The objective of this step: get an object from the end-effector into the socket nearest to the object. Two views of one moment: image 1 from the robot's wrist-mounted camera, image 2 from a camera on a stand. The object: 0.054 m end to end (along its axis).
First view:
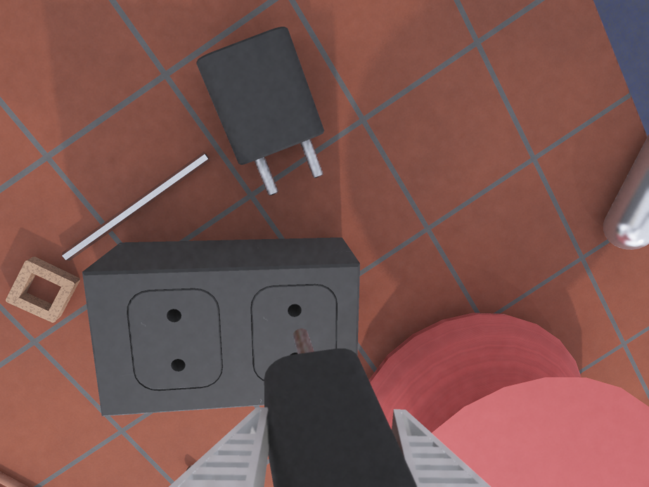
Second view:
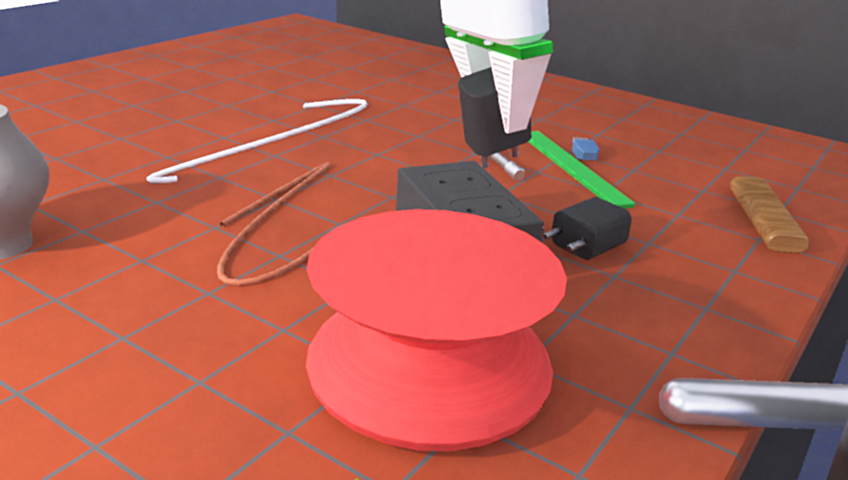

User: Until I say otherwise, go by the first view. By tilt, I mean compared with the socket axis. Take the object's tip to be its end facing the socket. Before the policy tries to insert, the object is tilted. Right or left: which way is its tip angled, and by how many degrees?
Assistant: Left, 6.3 degrees

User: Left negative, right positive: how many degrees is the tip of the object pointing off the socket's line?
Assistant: -6.3°

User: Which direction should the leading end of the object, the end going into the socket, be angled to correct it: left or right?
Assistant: right

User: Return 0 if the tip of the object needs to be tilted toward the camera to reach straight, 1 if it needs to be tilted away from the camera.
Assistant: 1

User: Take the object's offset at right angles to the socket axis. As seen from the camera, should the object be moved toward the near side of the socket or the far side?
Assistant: far

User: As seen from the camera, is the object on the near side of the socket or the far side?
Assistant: near
